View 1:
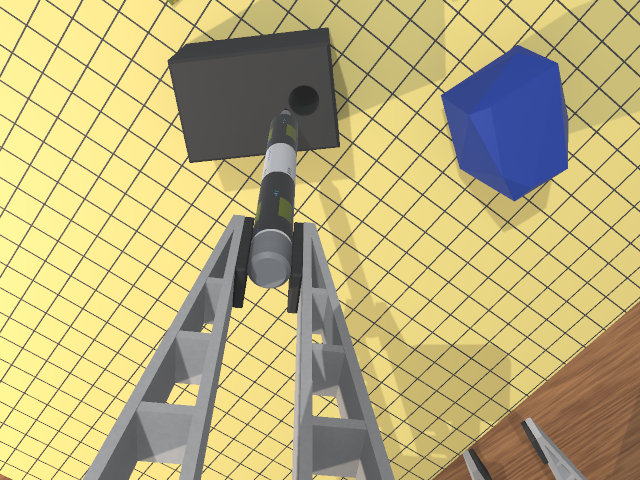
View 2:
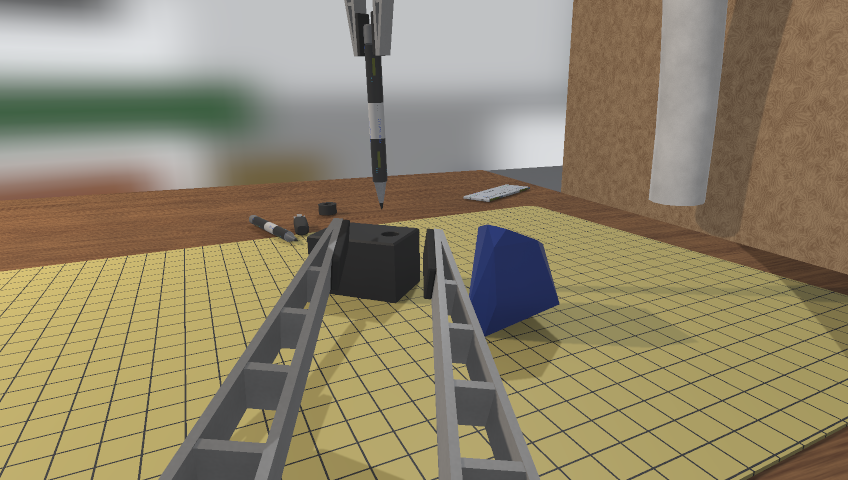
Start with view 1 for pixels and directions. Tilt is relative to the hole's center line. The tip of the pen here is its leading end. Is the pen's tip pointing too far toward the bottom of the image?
No
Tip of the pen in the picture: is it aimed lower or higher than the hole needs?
higher
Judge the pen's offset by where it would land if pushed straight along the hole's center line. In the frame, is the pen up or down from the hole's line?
It's up from the line in the frame.
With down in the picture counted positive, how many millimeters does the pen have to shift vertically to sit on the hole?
0.8 mm
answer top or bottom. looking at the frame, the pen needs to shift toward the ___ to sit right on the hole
bottom
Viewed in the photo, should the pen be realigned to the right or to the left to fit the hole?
Right
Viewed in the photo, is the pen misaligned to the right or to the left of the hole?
Left
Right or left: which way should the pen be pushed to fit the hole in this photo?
It should be pushed to the right.
